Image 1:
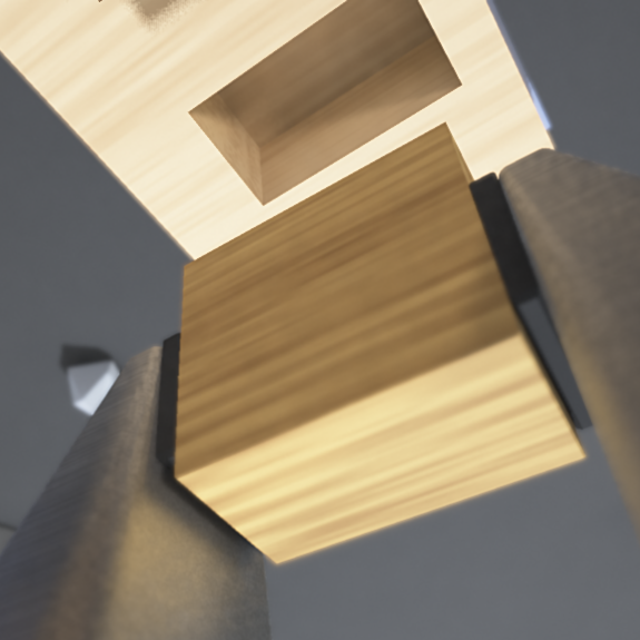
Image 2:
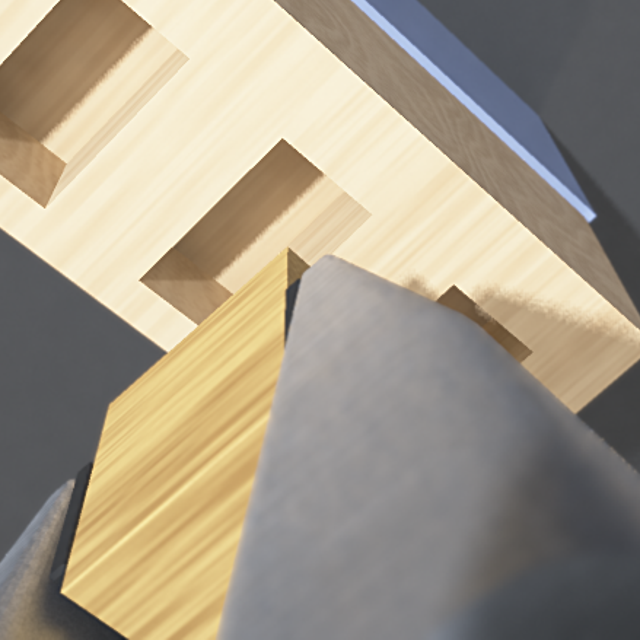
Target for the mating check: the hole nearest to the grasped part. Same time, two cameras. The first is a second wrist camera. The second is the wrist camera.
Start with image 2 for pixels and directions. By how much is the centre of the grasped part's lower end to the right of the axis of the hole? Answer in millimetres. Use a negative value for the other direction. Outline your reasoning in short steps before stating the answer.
Leading end at (248, 368), hole at (255, 247)
Gap along the axis ≈ 30.5 mm
Pushed straight in, it lands at (256, 241)
Its miss has a component of 1.1 px right
Scale that way ≈ 7.14 px/mm
Offset = 1.1 / 7.14 = 0.2 mm
Answer: 0.2

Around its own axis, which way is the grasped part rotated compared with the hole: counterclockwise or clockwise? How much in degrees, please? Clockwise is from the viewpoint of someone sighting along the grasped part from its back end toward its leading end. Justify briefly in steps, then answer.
Across its leading end, its midline runs from (196, 326) to (297, 409)
Matched to the hole, that would run from (194, 328) to (299, 408)
So it's rolled about 2° clockwise
Answer: 2° clockwise

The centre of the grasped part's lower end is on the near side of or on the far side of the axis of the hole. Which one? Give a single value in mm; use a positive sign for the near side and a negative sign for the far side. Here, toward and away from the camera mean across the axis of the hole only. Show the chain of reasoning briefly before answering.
Image 2: leading end at (248, 368), hole at (255, 247)
Image 1: leading end at (343, 254), hole at (323, 98)
Let g be the gap along the axis, d the offset away from image 2's camera, and s the offset to the right in image 2
s ≈ 0.2 mm
In image 2 it looks 13.7 mm out along the axis: 0.48 g + 0.88 d = 13.7
In image 1 it looks 15.0 mm out along the axis: 0.47 g - 0.77 d - 0.43 s = 15.0
Solving: g = 30.4 mm, d = -1.0 mm
Answer: 1.0

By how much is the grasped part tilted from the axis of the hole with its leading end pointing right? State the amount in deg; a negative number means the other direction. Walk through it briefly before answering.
Leading end at (248, 368)
20 mm back along its center line: (240, 490)
If it were straight, that would be at (240, 490)
The difference has a component of 0.0 px left
At about 10.39 px/mm, that's 0.0 / 10.39 = 0.0 mm
Its back end leans asin(0.0 / 20) = 0° that way
Answer: 0

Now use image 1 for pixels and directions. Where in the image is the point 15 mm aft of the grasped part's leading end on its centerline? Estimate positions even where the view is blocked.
(359, 357)

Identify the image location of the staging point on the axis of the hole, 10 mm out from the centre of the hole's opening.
(330, 140)

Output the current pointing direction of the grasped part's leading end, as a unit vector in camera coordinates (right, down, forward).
[0.00, -0.75, 0.66]

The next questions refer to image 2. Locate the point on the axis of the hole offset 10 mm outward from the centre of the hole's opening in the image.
(252, 284)

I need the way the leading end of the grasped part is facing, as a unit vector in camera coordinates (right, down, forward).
[-0.08, -0.34, 0.94]

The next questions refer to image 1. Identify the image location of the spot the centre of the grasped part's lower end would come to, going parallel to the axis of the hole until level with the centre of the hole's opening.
(319, 105)
